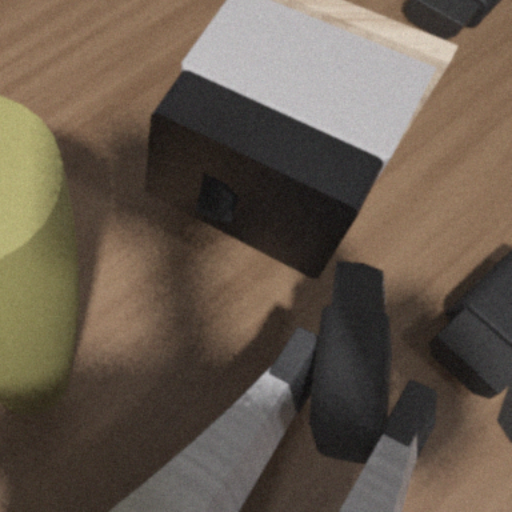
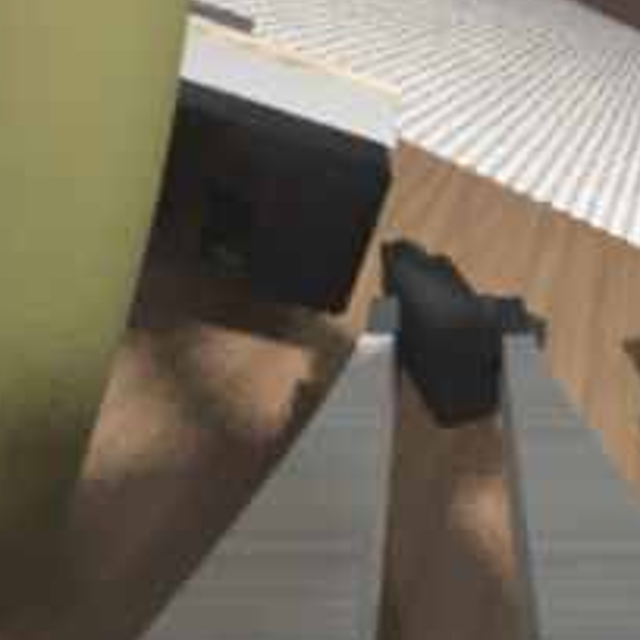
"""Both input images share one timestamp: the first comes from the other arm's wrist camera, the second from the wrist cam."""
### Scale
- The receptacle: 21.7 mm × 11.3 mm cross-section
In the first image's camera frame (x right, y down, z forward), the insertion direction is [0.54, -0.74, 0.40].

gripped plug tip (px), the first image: [362, 283]
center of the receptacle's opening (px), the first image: [217, 200]
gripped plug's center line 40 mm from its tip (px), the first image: [348, 433]
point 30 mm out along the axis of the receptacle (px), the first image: [165, 284]
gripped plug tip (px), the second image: [402, 276]
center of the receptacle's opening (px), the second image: [225, 230]
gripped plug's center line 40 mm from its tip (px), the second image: [463, 371]
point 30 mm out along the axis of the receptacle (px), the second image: [203, 296]
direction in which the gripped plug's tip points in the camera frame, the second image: [-0.37, -0.56, 0.74]
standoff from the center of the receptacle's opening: 4.2 mm
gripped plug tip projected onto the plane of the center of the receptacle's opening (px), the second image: [401, 267]
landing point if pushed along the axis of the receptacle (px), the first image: [368, 270]
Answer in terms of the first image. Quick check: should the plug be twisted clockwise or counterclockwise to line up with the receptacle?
clockwise
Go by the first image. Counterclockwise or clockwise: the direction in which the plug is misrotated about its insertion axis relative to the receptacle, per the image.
counterclockwise
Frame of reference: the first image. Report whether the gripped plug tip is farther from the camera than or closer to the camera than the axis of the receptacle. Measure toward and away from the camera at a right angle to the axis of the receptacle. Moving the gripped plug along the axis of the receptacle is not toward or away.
closer
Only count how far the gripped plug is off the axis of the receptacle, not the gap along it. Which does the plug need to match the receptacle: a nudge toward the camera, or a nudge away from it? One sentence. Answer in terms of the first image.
It needs a nudge away from the camera.
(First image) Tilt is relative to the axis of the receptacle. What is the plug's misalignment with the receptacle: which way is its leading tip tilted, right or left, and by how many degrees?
Left, 16 degrees
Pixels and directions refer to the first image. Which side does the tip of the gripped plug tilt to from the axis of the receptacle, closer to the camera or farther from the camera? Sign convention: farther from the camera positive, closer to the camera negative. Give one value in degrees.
5
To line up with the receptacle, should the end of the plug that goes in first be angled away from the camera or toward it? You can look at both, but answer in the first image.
toward
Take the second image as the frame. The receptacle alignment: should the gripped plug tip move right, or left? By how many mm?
left, 43.8 mm
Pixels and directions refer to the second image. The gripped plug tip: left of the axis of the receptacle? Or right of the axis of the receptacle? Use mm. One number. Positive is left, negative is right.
-43.8
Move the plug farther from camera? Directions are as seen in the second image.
No
